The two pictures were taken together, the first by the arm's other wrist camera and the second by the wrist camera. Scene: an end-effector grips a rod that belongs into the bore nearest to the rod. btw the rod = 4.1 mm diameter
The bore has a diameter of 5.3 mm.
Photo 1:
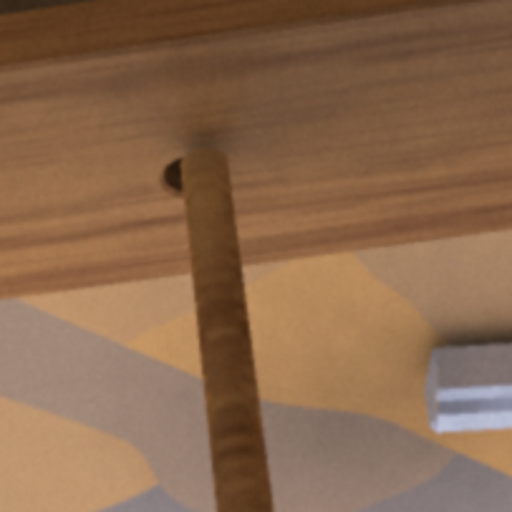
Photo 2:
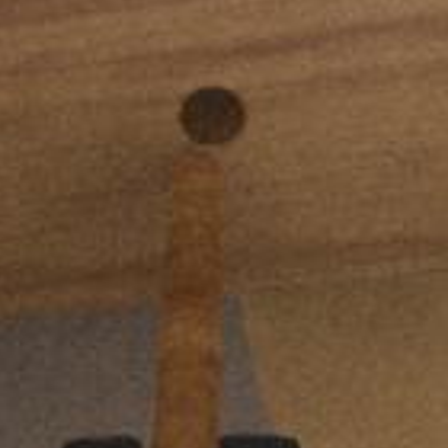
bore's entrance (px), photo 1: (192, 178)
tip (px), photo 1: (204, 163)
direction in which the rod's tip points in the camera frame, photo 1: [-0.13, -0.81, 0.57]
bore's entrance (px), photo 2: (212, 118)
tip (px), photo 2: (196, 176)
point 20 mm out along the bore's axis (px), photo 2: (225, 237)
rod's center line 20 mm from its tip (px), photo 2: (191, 303)
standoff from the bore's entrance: 1.9 mm
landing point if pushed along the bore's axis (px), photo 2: (196, 165)
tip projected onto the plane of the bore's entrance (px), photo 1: (203, 147)

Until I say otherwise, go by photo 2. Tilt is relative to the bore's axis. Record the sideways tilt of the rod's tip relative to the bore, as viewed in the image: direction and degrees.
Right, 3°

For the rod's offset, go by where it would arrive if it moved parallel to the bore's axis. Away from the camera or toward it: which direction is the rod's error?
Away from the camera.

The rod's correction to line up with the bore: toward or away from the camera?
Toward

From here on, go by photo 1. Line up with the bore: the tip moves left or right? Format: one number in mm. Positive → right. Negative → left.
-1.1

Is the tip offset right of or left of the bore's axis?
right
